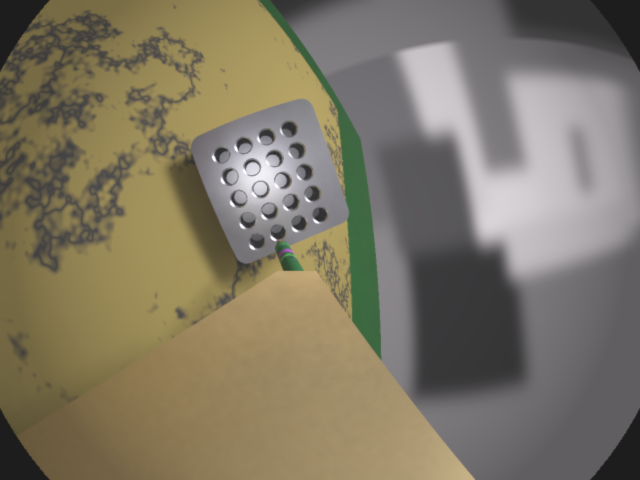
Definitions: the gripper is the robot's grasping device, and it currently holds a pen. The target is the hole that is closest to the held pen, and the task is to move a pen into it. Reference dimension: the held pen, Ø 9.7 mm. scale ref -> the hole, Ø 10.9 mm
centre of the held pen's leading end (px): [278, 239]
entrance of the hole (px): [278, 232]
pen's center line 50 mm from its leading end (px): [291, 267]
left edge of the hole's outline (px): [270, 233]
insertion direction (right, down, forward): [-0.27, -0.25, 0.93]
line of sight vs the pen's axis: 19 degrees
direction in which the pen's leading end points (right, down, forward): [-0.31, -0.30, 0.90]

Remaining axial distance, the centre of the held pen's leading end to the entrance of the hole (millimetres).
Hard to tell from nearly end-on: about 0 to 8 mm. A side view would settle it.
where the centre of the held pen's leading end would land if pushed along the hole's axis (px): [278, 239]

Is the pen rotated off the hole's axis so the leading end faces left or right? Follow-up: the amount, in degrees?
left, 3 degrees

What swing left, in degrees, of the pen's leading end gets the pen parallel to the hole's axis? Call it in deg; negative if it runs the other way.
-3

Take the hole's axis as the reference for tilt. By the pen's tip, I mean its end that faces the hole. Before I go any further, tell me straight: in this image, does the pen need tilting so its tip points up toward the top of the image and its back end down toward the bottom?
No

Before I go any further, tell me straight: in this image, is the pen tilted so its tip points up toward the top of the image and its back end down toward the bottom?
Yes

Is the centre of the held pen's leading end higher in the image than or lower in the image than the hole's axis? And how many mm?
lower, 5.0 mm

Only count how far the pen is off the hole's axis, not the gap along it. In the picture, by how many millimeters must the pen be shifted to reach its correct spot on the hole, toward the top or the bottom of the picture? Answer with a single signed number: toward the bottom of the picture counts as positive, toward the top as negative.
-5.0 mm
